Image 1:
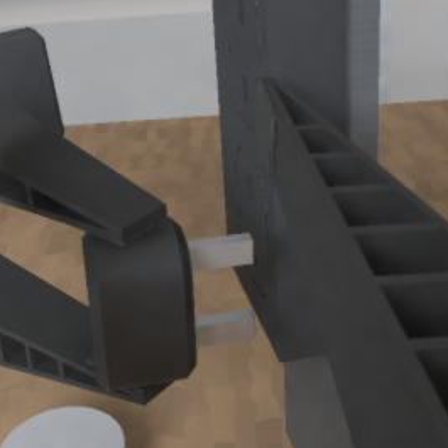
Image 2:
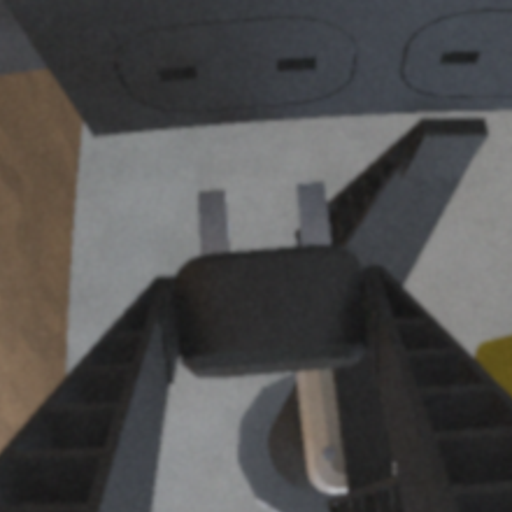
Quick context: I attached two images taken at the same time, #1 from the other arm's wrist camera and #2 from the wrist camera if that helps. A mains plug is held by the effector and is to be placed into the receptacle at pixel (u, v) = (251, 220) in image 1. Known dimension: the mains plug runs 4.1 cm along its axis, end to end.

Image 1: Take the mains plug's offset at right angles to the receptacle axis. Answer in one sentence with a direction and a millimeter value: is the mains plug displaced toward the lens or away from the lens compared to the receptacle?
It is displaced 34.6 mm toward the lens.
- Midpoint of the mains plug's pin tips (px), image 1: (253, 286)
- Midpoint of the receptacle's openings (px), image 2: (236, 68)
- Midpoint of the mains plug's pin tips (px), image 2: (261, 188)
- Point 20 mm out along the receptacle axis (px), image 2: (240, 169)
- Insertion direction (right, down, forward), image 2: [-0.07, -0.99, 0.15]
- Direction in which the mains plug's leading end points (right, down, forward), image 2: [-0.09, -0.98, 0.15]
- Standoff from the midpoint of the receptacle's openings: 10.0 mm
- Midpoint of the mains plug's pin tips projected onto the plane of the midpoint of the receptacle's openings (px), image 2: (259, 147)
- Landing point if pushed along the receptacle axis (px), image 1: (292, 280)

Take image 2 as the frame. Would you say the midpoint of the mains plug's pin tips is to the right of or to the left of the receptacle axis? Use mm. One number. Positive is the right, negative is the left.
+4.0

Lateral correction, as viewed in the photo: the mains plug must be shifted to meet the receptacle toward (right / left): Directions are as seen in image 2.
Left
